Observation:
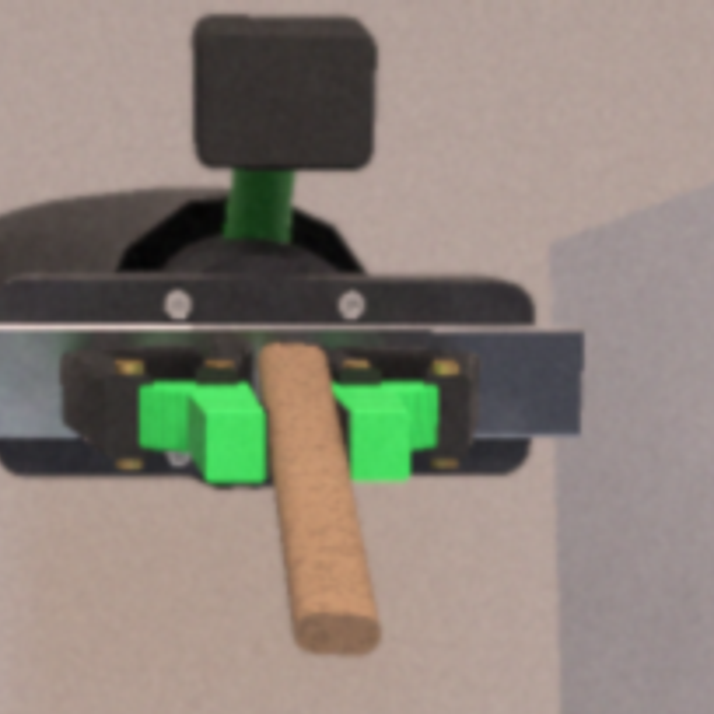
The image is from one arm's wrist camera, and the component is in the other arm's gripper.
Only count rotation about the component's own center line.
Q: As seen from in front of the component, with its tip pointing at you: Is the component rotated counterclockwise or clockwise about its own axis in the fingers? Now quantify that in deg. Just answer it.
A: clockwise, 4°
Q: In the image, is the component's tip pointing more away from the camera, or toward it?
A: toward
